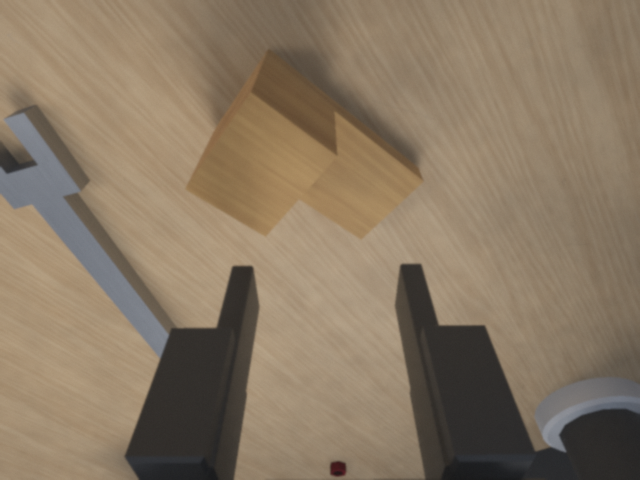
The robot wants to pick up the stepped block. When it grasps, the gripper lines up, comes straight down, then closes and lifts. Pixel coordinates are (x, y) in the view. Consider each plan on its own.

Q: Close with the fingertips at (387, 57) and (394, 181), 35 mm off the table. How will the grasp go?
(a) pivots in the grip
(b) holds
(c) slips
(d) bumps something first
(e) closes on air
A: e

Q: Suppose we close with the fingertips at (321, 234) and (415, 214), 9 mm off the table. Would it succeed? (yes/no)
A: no

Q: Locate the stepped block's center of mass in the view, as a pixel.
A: (292, 151)
